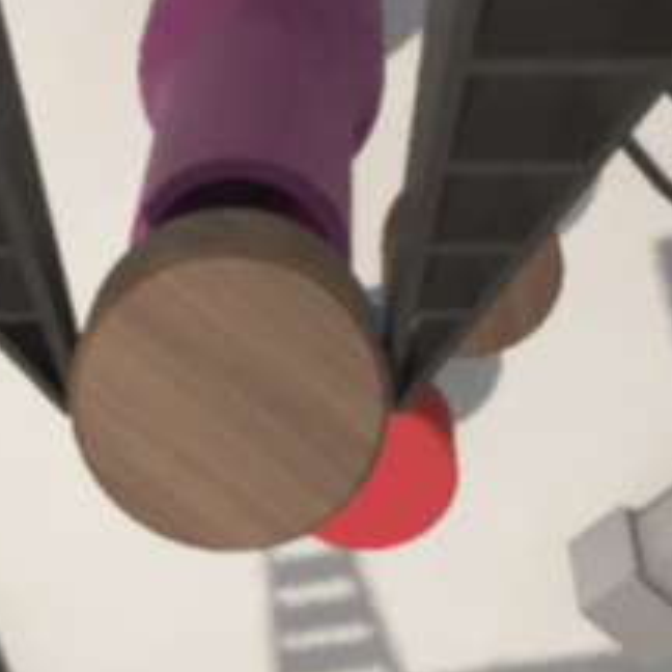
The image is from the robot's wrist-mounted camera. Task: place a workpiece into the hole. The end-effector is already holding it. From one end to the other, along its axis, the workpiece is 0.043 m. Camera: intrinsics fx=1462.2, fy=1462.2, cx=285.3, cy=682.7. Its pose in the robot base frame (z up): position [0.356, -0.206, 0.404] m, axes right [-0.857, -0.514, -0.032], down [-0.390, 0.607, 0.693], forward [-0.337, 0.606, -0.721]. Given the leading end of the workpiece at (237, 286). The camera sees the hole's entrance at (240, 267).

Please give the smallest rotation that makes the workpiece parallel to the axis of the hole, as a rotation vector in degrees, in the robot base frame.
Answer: [-12, -5, 0]

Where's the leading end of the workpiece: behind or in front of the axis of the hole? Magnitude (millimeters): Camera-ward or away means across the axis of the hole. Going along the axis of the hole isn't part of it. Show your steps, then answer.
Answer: Tip at (237, 286), hole at (240, 267)
Gap along the axis ≈ 5.0 mm
Pushed straight in, it lands at (239, 266)
Its miss has a component of 0.9 px toward the viewer
Scale that way ≈ 7.36 px/mm
Offset = 0.9 / 7.36 = 0.1 mm
=> In front, 0.1 mm

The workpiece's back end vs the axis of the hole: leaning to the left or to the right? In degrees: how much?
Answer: Right, 1°

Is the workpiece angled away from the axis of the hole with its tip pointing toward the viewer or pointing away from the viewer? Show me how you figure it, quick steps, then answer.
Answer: If it were straight, the workpiece would be seen about 29° from end-on
It's seen about 16° from end-on
Its back end leans 29 - 16 = 13° toward the viewer, so its tip points away from the viewer
=> Away
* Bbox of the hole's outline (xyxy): [147, 177, 333, 349]
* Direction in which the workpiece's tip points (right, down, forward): [-0.01, -0.51, 0.86]
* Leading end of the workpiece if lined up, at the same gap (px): (238, 287)
